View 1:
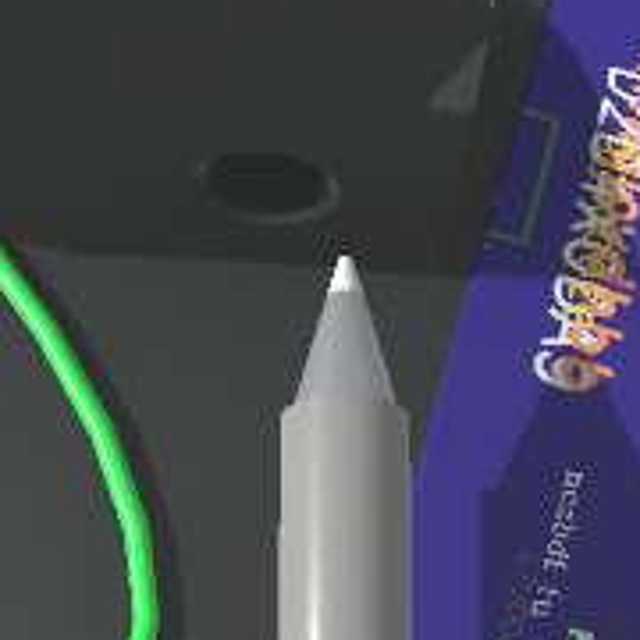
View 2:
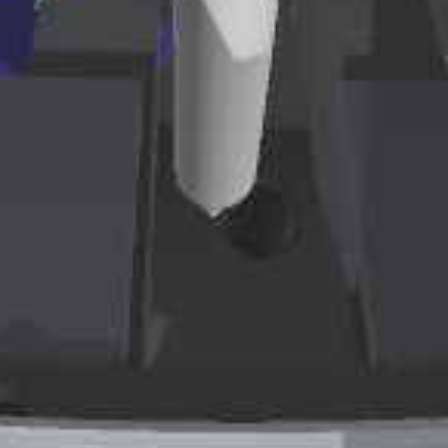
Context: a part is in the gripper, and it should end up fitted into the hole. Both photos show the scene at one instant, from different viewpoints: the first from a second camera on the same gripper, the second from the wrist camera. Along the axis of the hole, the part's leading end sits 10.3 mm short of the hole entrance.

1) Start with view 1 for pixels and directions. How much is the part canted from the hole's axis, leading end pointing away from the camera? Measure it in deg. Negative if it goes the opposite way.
0

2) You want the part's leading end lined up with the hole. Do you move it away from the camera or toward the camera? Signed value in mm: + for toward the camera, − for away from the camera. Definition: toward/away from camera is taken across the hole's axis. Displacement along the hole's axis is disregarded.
-3

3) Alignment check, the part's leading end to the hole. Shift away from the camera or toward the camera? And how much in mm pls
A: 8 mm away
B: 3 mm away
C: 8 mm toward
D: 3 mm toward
B

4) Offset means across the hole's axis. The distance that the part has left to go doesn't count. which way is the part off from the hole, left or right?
right

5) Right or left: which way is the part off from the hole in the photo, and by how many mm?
Right, 10 mm

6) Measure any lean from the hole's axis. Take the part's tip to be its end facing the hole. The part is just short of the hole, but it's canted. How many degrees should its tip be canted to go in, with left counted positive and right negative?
-4°

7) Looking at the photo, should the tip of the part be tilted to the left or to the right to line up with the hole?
To the right.
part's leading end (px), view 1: x=345, y=259
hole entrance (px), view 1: x=265, y=190
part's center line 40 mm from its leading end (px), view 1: x=344, y=597
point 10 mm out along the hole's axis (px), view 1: x=257, y=262
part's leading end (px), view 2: x=212, y=212
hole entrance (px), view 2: x=258, y=218
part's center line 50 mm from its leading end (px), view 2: x=220, y=91
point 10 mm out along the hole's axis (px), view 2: x=265, y=199
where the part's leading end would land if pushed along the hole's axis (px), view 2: x=207, y=231
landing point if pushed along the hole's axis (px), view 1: x=352, y=183

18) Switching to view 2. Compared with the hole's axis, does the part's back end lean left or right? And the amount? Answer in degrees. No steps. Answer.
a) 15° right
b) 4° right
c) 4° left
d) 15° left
c
